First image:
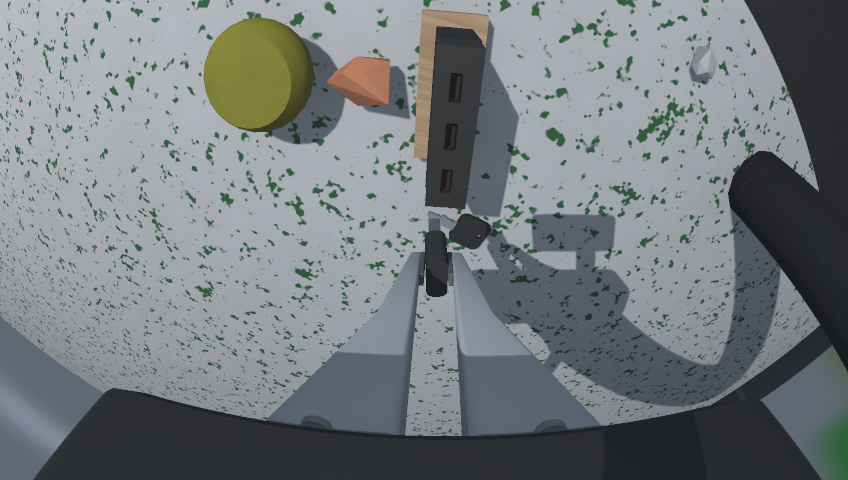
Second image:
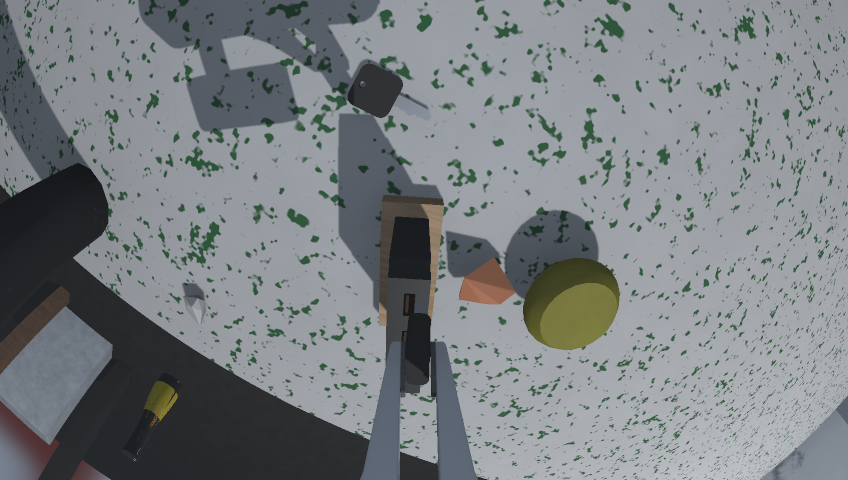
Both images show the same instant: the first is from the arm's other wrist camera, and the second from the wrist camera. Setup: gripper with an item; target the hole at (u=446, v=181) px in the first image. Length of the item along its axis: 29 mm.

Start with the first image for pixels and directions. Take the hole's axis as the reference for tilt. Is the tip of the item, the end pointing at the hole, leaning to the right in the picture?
No

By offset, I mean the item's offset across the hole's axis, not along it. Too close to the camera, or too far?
Too far.

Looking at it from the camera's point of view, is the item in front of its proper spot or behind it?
behind

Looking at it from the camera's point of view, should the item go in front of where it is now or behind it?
front

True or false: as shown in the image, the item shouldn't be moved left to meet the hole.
True

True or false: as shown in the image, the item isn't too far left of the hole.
False

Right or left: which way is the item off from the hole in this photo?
It's off to the left.

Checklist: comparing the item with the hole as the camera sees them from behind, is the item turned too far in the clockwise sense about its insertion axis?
No
